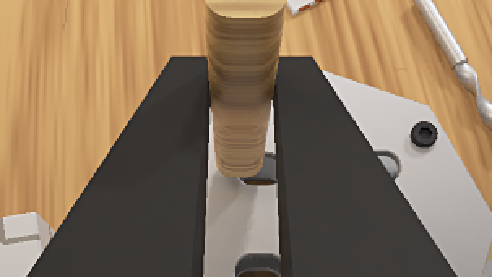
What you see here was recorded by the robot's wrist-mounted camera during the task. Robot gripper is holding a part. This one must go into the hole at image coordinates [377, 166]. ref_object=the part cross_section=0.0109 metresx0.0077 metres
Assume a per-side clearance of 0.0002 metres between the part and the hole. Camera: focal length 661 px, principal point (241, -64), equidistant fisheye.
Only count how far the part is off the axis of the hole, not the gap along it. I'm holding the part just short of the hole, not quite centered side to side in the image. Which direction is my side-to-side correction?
Rightward.

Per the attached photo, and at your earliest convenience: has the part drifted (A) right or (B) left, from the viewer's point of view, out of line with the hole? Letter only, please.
B

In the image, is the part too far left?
Yes

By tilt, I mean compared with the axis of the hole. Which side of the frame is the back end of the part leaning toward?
Right

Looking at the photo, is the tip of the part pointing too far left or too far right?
It's pointing too far left.

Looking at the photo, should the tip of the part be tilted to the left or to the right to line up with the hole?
To the right.

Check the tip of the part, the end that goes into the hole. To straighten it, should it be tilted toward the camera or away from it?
Toward the camera
